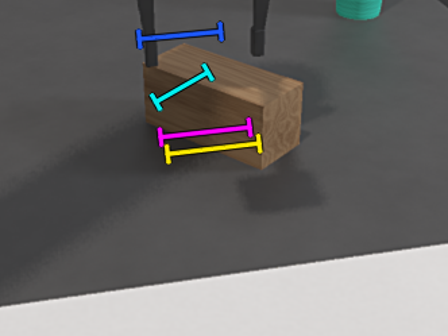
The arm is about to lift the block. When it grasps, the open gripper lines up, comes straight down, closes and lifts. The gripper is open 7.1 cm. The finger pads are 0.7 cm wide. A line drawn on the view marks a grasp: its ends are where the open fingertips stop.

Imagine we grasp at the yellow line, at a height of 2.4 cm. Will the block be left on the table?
Yes
